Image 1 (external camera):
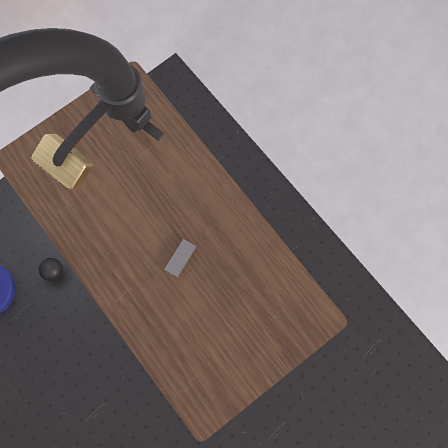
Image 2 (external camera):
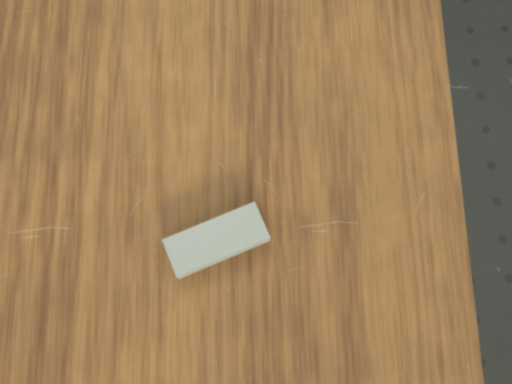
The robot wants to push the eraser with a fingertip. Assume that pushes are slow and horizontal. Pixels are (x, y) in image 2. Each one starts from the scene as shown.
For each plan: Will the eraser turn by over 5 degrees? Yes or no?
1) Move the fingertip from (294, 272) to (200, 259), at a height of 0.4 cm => Yes
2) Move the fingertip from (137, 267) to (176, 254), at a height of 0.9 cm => No
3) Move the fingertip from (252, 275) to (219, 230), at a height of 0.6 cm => Yes
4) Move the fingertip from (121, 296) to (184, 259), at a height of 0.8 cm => No
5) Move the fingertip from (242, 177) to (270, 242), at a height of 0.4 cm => Yes
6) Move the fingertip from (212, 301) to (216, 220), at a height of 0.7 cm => Yes
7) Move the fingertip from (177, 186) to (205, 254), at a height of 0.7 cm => Yes
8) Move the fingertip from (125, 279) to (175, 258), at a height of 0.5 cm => No
